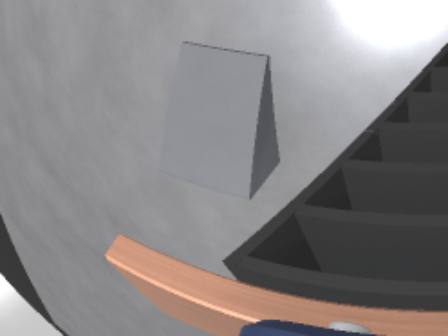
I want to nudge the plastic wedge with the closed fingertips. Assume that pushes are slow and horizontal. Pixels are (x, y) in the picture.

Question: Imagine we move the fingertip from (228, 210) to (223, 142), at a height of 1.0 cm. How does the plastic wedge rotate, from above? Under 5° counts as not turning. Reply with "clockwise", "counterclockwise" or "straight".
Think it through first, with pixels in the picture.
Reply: In the picture, it goes mostly up.
The center of mass is at (219, 127). Projected to the push's height, it's at (223, 124).
The push's line passes through the center of mass.
Pushing up, through the center of mass, slides it with almost no turn.
Answer: straight
